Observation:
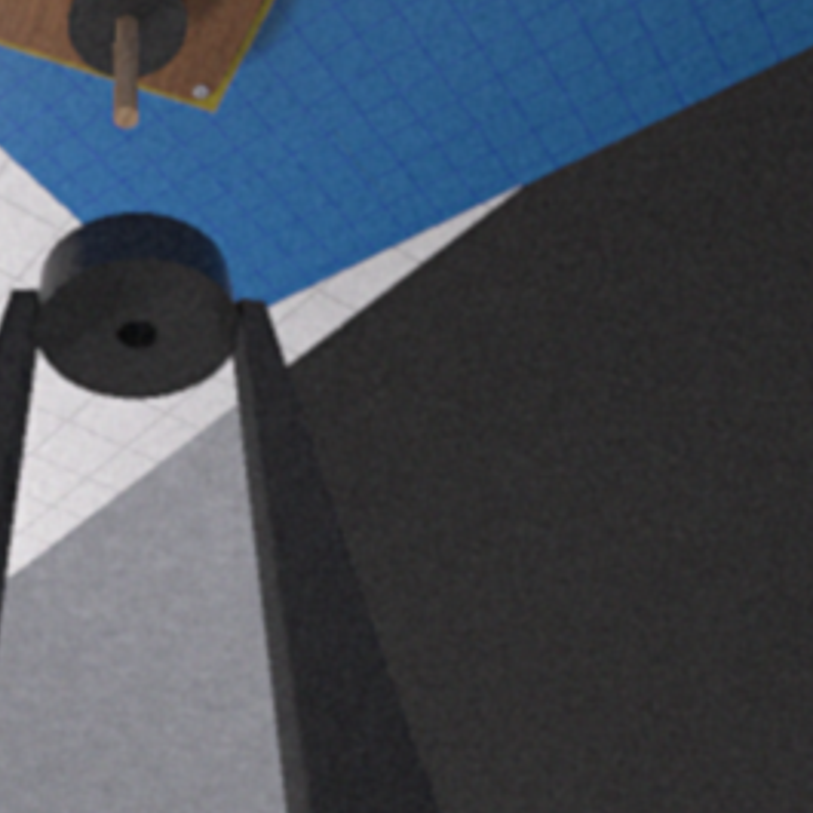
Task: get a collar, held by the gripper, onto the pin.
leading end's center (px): [133, 283]
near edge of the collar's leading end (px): [134, 210]
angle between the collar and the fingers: 4°
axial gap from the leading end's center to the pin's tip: 53.6 mm
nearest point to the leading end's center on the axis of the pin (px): [124, 275]
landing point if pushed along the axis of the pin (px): [133, 125]
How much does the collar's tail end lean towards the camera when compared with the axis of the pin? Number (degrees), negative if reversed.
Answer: 1
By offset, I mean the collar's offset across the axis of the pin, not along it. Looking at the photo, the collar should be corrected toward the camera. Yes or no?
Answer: Yes
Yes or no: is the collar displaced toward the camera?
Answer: No
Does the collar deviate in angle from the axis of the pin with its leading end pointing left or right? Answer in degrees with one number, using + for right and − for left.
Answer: -3
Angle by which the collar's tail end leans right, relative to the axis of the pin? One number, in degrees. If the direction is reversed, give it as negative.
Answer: 3
